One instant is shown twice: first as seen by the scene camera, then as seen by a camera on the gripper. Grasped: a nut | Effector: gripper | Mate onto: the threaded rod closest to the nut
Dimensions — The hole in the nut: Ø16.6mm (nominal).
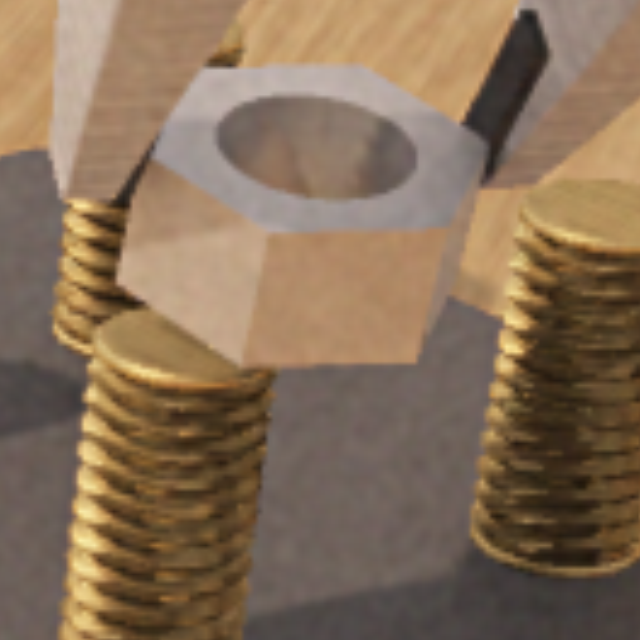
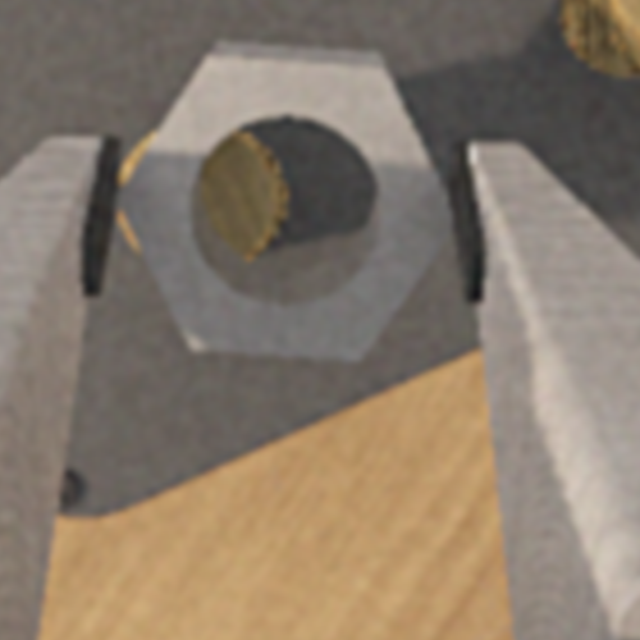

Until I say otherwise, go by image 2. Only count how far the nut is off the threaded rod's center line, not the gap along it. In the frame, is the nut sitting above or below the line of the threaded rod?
Above

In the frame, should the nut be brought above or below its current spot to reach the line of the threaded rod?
Below

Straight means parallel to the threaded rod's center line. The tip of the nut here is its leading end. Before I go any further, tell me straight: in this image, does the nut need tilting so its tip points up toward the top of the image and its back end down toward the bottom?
No

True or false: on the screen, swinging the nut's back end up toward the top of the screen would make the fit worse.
False
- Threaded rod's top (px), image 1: (186, 340)
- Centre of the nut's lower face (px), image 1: (286, 281)
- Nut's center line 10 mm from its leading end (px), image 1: (308, 182)
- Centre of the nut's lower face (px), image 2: (289, 183)
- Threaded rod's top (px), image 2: (197, 199)
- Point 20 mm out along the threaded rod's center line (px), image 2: (179, 201)
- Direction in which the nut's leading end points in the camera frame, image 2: [0.02, -0.21, 0.98]
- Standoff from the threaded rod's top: 0.42 cm
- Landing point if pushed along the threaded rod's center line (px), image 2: (290, 184)
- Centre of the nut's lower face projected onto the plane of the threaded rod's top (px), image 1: (280, 327)
